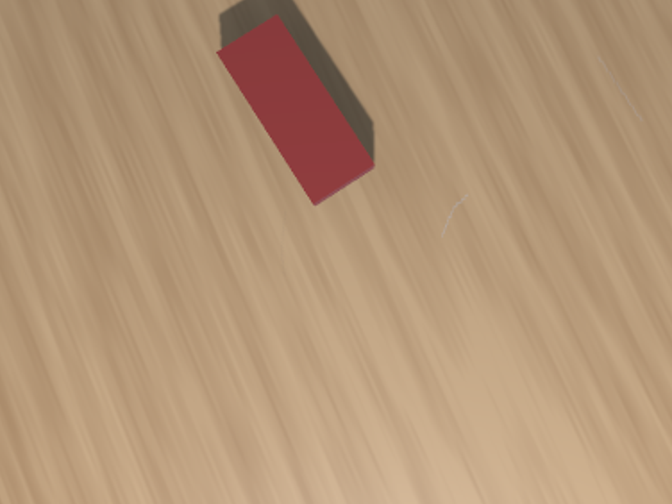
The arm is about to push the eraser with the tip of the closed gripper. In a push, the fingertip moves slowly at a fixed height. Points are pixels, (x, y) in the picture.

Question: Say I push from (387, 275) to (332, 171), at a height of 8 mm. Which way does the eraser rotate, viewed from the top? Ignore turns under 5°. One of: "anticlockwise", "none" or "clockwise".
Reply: none
